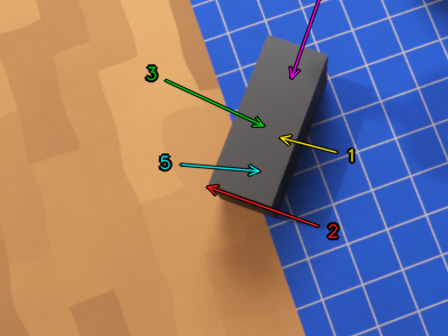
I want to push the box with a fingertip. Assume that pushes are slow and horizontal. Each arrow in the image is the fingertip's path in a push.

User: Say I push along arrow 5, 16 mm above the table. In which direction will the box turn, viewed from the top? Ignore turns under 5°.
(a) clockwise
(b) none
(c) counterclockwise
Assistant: c
